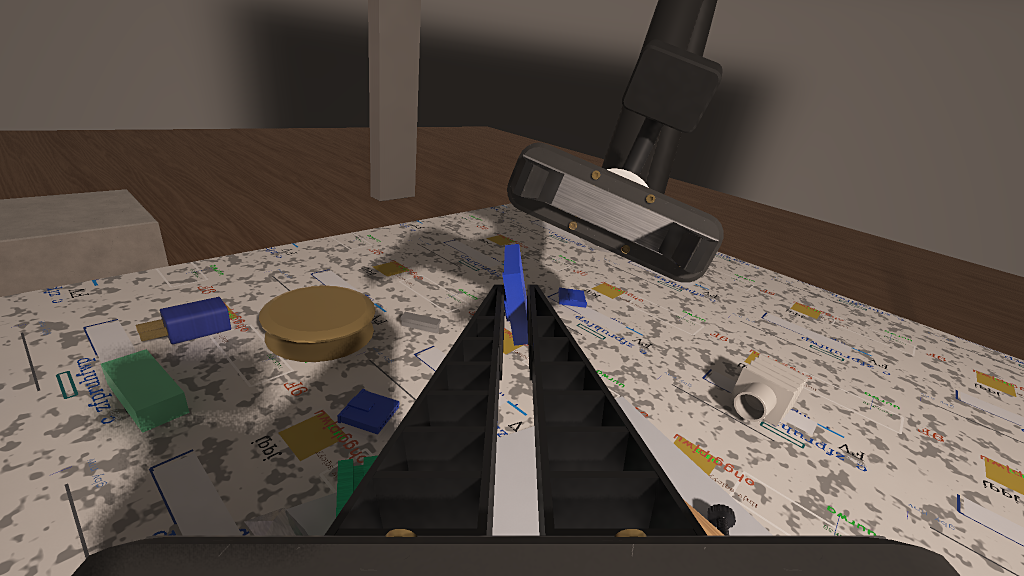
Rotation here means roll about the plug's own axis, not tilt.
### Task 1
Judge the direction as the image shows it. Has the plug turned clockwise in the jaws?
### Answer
No
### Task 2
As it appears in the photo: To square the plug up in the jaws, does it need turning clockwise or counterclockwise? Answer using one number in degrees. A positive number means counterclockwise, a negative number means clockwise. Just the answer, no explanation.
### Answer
-8
